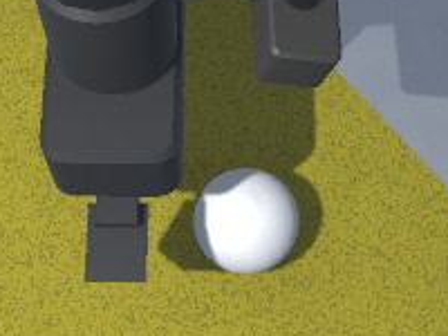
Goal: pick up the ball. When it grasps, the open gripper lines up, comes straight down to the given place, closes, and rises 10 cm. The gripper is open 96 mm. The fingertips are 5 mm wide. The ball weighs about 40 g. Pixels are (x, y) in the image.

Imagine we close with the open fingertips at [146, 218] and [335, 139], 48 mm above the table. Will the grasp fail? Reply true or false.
true
